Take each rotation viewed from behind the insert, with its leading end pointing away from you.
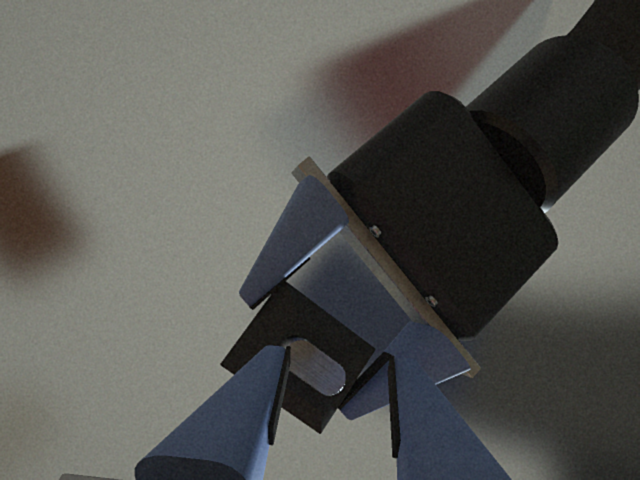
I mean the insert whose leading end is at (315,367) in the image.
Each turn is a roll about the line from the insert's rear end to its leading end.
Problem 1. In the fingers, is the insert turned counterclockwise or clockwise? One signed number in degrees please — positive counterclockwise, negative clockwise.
-12.4
